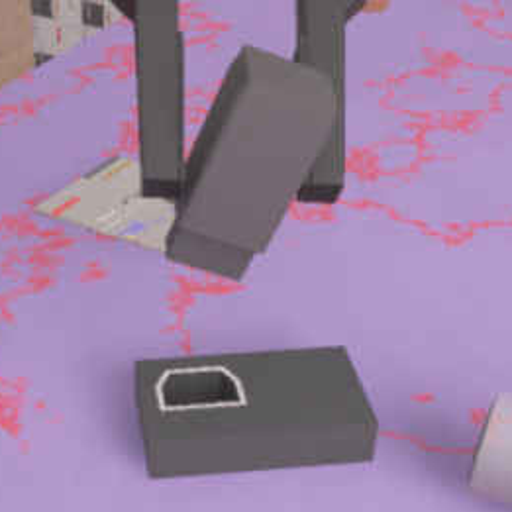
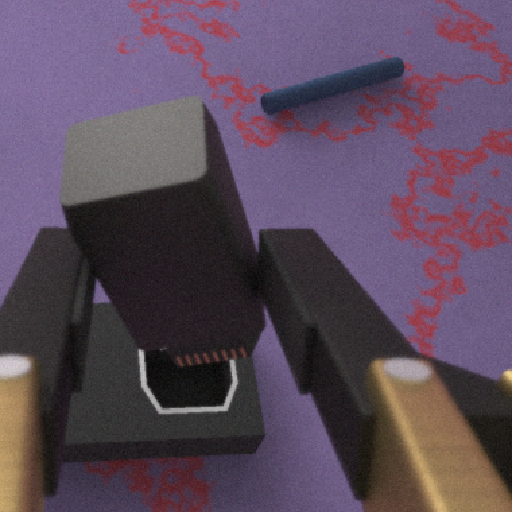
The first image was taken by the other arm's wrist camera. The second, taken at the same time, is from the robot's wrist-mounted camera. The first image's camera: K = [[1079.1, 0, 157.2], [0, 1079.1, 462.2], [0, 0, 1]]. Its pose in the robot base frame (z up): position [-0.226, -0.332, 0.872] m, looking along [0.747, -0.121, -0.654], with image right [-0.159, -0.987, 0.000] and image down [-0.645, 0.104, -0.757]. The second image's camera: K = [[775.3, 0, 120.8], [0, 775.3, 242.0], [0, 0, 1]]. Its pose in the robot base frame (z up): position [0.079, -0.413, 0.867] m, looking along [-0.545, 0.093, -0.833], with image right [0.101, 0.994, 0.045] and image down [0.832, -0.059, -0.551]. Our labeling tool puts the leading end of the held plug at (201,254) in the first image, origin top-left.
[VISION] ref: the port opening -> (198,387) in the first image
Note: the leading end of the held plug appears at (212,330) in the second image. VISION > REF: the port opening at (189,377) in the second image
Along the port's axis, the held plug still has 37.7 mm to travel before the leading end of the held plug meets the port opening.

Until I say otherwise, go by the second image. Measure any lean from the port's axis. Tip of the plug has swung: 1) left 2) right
2
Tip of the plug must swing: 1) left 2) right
1
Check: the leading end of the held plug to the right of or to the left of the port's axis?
Right
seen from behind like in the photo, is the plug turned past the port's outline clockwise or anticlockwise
clockwise
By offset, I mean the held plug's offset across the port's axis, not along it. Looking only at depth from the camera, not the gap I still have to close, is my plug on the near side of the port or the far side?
It's on the near side.
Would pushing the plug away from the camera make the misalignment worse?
No
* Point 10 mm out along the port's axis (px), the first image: (199,357)
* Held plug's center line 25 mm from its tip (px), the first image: (242,173)
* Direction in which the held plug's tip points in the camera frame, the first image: [-0.36, 0.65, 0.67]
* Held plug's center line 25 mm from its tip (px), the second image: (178,254)
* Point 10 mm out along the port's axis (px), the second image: (194,359)
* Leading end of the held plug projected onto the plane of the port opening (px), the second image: (189,403)
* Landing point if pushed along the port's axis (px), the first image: (197,373)
